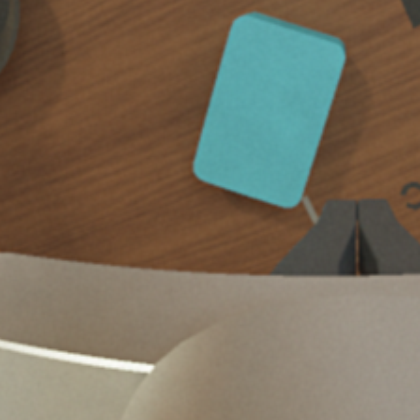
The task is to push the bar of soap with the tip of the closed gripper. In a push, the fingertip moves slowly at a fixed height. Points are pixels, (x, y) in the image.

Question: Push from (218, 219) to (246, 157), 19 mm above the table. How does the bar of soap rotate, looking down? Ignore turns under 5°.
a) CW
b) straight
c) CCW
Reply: b
